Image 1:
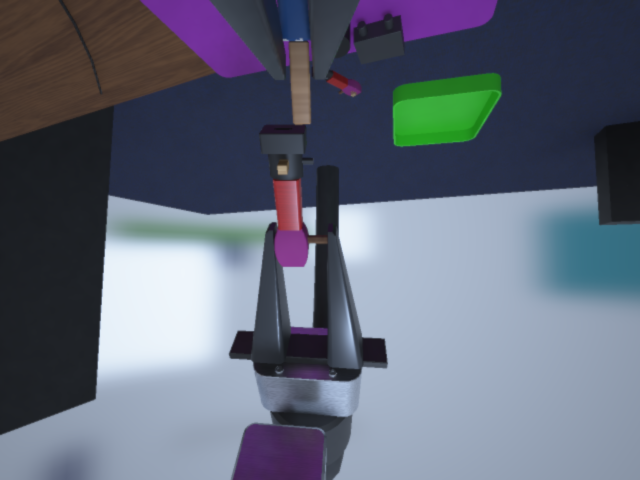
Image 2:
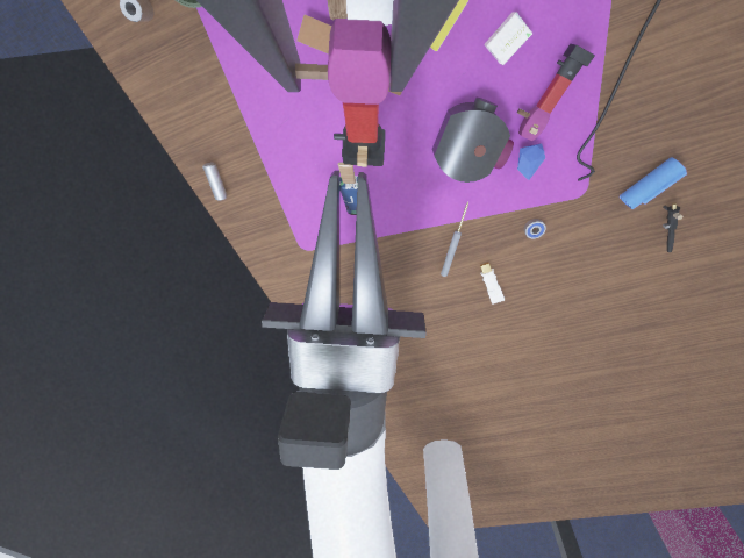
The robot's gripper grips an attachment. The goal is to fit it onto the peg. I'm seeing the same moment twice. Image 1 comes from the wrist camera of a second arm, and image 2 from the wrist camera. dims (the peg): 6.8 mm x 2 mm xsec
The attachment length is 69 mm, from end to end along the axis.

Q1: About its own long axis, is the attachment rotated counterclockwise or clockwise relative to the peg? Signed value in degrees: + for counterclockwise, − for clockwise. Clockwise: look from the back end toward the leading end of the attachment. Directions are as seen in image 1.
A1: 1
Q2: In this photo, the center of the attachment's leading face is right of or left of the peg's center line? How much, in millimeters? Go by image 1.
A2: Left, 7.5 mm
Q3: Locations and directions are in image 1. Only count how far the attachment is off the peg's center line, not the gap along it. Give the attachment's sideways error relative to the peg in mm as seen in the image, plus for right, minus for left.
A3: -7.5 mm
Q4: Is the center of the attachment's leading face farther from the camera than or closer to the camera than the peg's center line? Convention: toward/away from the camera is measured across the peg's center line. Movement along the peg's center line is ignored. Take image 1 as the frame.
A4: Farther
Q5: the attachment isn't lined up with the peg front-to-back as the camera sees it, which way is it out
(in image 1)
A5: back, away from the camera
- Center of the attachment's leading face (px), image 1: (283, 128)
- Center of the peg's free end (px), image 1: (302, 123)
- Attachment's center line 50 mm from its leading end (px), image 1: (291, 232)
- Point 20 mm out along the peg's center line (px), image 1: (304, 173)
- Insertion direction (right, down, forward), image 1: [-0.01, -0.83, -0.56]
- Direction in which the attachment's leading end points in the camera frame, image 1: [-0.01, -0.81, -0.58]
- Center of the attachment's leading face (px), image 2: (364, 151)
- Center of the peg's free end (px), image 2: (345, 164)
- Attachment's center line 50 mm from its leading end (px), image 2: (360, 82)
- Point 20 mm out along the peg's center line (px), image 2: (341, 145)
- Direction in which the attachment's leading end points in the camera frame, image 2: [0.00, 0.05, 1.00]
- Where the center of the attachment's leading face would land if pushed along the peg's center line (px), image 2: (364, 153)
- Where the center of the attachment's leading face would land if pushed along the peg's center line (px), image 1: (282, 120)
